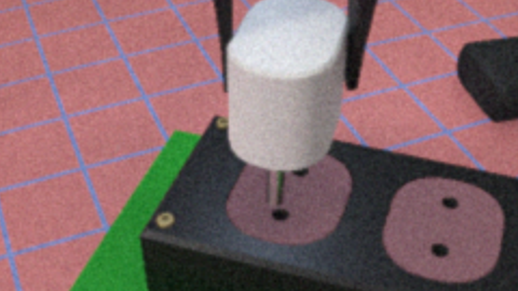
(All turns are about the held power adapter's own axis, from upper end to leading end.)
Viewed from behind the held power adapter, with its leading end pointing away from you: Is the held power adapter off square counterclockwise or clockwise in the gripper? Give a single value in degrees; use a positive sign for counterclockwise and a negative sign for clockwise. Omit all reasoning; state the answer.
-19
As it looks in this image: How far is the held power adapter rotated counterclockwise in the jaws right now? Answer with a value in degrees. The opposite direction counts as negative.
-19
